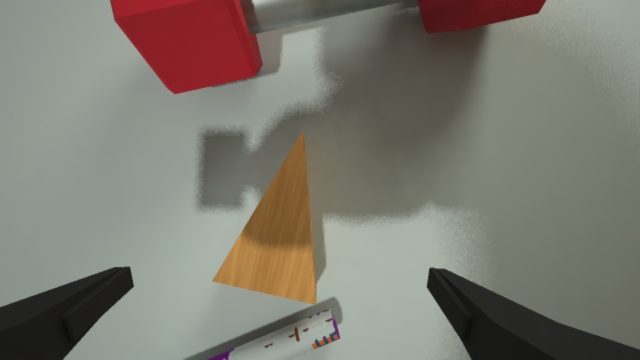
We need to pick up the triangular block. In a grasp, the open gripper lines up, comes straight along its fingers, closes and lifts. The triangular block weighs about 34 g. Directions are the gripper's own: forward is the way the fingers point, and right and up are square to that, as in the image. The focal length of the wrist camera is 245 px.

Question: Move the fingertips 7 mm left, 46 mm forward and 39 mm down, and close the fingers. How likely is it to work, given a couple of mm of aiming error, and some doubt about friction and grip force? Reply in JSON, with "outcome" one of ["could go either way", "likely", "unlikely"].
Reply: {"outcome": "could go either way"}

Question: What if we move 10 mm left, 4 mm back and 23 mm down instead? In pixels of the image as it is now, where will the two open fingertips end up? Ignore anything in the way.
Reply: [107, 339] and [398, 339]

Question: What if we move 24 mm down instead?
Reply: [144, 333] and [419, 333]

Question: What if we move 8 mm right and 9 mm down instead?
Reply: [158, 297] and [445, 297]

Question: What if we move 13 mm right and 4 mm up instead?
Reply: [169, 265] and [465, 266]

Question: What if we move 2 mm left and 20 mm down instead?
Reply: [135, 322] and [414, 322]

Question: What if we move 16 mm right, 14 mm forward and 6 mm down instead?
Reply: [200, 266] and [449, 267]
